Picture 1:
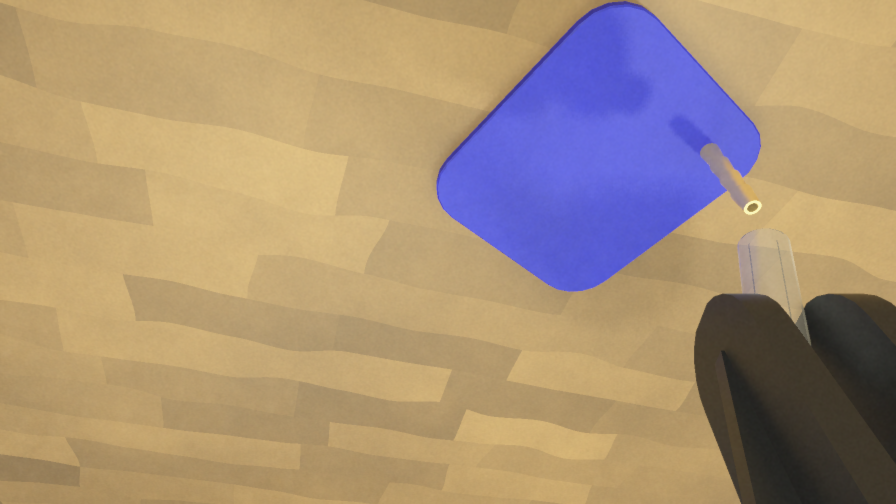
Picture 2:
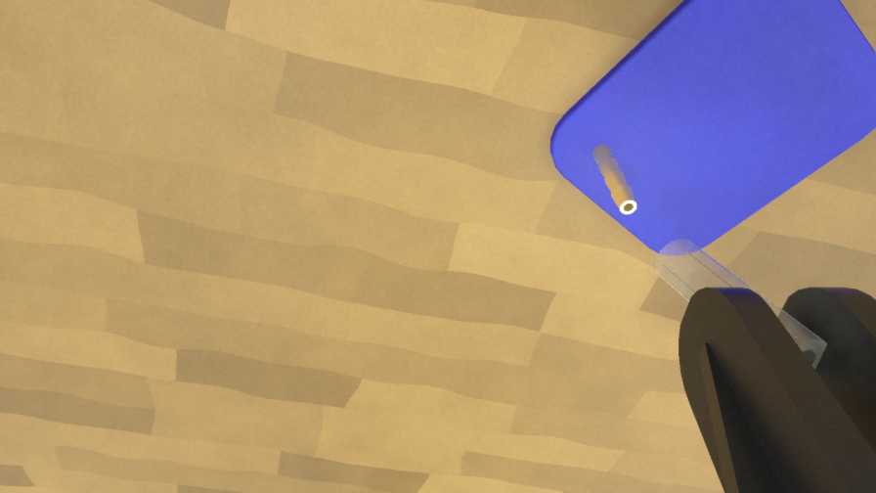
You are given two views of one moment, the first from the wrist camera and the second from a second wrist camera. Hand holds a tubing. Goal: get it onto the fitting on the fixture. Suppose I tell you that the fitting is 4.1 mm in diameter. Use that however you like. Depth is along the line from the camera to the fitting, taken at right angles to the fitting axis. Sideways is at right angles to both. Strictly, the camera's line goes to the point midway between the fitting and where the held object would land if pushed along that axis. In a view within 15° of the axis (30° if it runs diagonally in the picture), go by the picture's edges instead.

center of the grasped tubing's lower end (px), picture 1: (763, 244)
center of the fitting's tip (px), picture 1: (752, 207)
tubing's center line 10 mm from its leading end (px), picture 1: (769, 286)
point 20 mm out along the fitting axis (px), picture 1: (804, 274)
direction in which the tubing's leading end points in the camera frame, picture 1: [0.28, -0.68, 0.68]
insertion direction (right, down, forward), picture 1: [0.00, -0.62, 0.79]
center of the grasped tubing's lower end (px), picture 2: (673, 257)
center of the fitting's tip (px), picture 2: (628, 207)
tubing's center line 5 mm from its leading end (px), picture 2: (691, 272)
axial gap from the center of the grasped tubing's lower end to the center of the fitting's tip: 14 mm
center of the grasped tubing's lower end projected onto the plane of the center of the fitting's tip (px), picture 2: (649, 213)
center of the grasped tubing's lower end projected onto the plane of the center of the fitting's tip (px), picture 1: (731, 201)
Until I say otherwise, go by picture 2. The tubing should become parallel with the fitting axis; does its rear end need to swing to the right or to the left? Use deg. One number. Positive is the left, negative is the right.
17.3
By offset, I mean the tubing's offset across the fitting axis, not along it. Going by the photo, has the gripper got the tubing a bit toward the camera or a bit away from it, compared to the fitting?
A bit away from the camera, 4 mm.
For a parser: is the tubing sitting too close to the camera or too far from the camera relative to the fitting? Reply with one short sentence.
It is too far from the camera.
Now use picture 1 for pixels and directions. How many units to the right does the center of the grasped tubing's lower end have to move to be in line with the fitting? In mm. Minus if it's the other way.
2
